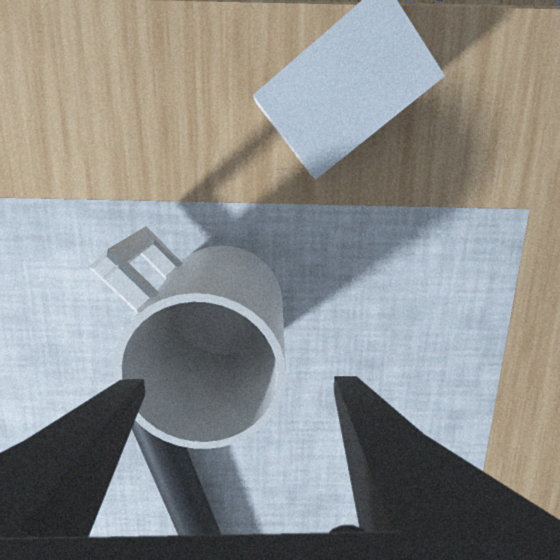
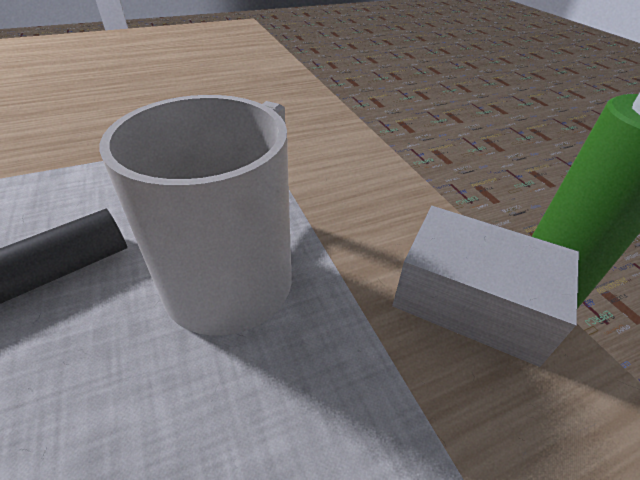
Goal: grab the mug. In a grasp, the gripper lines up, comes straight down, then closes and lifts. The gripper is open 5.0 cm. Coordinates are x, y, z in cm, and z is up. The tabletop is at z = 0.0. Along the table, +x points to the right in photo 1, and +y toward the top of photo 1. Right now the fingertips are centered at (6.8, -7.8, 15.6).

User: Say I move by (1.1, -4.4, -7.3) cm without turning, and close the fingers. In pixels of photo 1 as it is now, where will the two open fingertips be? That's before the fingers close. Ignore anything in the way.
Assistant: (222, 391) and (333, 389)

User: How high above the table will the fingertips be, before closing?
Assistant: 8.4 cm

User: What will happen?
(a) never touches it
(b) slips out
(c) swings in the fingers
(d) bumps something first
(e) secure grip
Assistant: e
